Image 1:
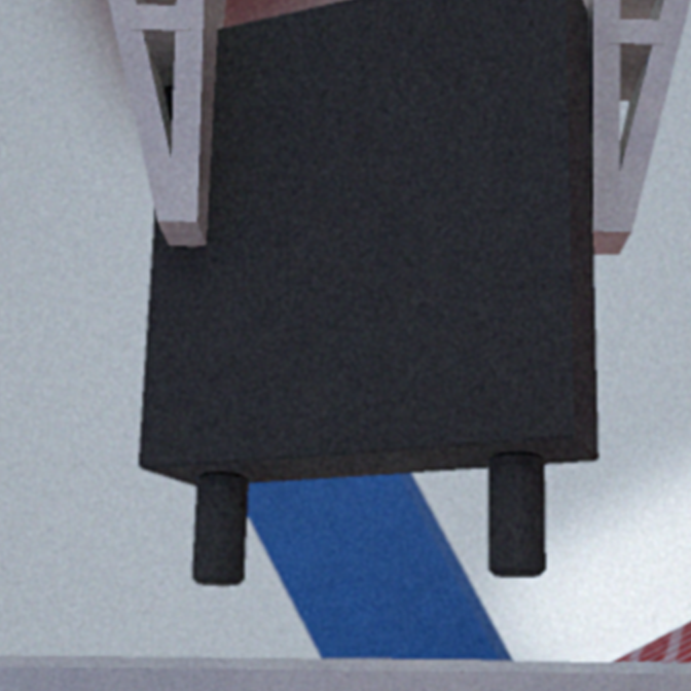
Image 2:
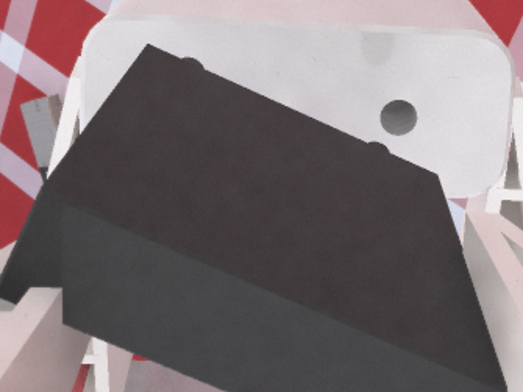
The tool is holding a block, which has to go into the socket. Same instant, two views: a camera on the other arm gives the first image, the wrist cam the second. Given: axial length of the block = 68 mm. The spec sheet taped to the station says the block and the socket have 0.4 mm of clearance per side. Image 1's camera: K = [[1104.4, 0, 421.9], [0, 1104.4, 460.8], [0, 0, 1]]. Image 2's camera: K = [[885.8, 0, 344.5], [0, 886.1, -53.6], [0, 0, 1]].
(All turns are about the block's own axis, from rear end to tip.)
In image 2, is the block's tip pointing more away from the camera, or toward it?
Away
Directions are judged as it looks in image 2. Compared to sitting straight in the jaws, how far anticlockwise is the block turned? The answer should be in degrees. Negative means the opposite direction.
-23
